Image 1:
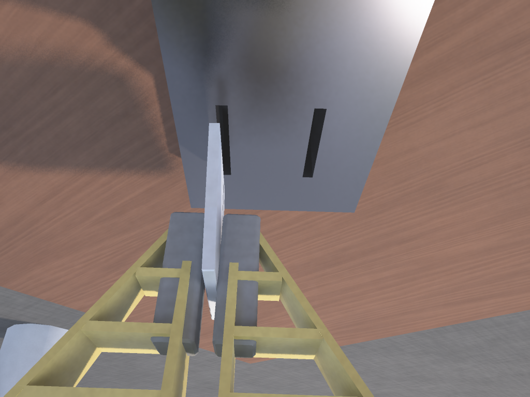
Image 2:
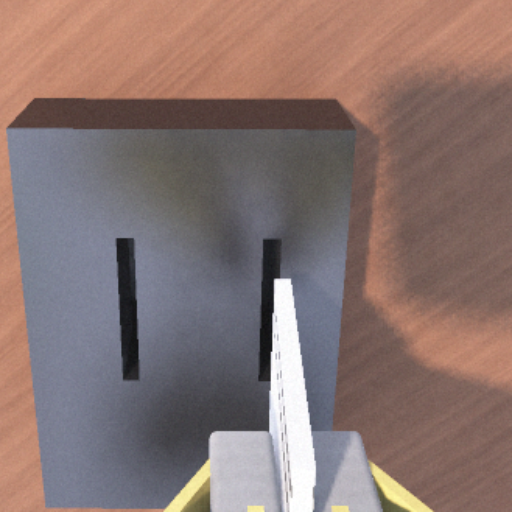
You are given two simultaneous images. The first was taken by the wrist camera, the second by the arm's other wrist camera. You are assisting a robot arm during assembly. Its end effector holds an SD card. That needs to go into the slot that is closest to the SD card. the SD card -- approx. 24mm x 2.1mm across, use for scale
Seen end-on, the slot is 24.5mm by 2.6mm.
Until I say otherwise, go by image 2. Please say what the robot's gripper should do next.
Tilt the SD card's rear end 2° to the right, pivoting on its leading end. Move the SD card 0.5 mm to the left and 2.3 mm nearer to the camera. Then slide it straight in.
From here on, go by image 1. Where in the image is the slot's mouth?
(223, 143)
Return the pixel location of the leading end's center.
(217, 159)
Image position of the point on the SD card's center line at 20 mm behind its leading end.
(214, 240)
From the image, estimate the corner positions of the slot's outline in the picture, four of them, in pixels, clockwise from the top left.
(215, 105), (227, 105), (231, 175), (220, 174)
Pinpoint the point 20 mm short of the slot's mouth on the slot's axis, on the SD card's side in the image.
(217, 216)
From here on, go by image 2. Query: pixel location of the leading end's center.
(279, 354)
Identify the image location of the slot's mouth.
(269, 312)
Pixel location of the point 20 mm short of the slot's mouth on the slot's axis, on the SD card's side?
(283, 410)
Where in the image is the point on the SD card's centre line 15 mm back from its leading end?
(286, 434)
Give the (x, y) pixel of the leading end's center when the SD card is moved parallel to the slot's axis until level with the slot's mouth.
(274, 325)
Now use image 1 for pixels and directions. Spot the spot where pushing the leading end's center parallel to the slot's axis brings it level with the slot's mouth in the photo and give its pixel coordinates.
(219, 137)
